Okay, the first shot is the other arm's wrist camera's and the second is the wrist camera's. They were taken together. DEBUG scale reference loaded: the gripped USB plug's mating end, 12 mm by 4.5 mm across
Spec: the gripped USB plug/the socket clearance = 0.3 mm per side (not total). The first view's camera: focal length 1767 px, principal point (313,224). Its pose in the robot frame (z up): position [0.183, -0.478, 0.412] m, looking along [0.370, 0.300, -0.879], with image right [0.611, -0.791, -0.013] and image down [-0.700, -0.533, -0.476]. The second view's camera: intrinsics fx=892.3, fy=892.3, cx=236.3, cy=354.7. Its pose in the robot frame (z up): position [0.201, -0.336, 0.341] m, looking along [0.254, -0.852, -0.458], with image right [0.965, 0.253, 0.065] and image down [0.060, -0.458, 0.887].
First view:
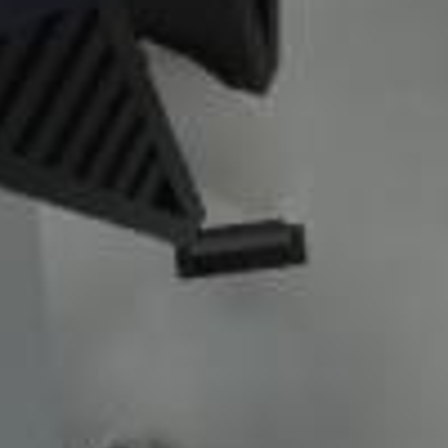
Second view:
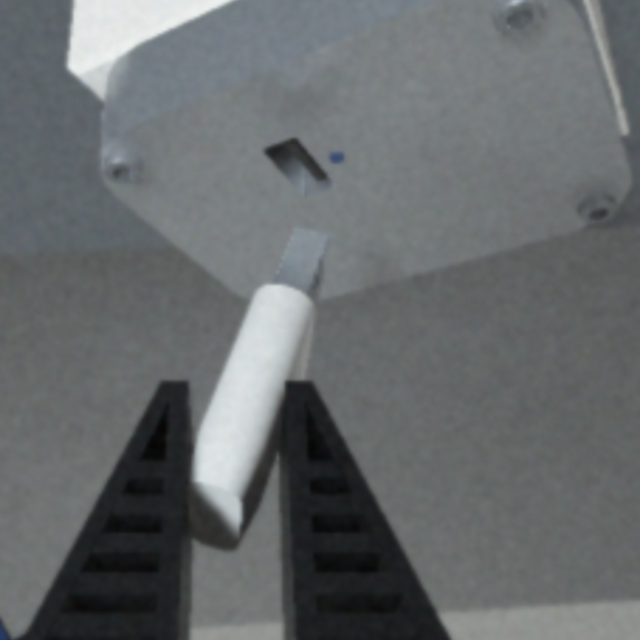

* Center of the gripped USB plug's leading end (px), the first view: (249,182)
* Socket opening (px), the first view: (241,247)
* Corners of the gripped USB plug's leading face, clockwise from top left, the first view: (199,139), (320,178), (302,227), (181,187)
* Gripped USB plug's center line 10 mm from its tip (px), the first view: (207,156)
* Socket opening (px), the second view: (300,169)
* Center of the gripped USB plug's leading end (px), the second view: (308,262)
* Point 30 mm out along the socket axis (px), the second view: (307,373)
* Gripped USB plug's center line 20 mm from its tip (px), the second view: (263,382)
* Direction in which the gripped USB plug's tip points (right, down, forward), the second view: [0.31, -0.76, 0.58]
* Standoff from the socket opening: 13.9 mm
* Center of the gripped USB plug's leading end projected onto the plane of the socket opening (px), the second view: (304,174)
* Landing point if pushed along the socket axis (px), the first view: (255,246)
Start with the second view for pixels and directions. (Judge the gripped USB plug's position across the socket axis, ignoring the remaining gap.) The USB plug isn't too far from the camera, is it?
Yes, it is.
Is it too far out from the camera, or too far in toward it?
Too far out from the camera, 1.2 mm.
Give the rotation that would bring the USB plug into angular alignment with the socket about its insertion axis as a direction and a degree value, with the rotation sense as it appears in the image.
anticlockwise 30.7 deg
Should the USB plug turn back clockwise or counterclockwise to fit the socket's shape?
counterclockwise
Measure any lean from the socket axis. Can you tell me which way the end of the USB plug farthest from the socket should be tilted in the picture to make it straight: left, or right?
Right
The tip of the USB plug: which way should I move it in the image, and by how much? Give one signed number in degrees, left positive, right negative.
16.6°
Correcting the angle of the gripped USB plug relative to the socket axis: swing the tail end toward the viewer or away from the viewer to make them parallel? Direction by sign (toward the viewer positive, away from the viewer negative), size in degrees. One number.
-13.9
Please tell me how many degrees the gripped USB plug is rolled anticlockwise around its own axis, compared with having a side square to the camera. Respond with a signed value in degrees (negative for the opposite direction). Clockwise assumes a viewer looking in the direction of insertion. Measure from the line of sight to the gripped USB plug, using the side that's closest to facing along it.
8.5
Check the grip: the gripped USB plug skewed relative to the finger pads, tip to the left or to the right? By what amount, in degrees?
17.8° right
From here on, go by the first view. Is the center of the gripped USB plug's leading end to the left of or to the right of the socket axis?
Right
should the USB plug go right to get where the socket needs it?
no
